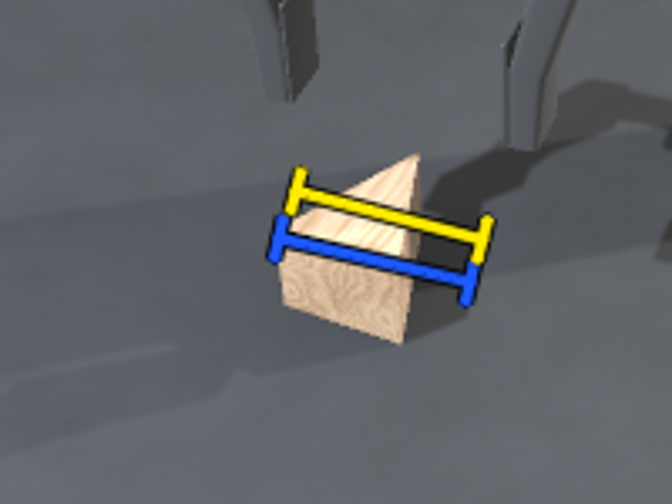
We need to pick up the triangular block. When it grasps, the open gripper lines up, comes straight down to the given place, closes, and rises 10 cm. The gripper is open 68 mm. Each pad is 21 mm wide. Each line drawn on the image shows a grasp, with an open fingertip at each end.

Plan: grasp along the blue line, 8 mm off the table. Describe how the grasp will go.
It's held firmly, and lifts cleanly.
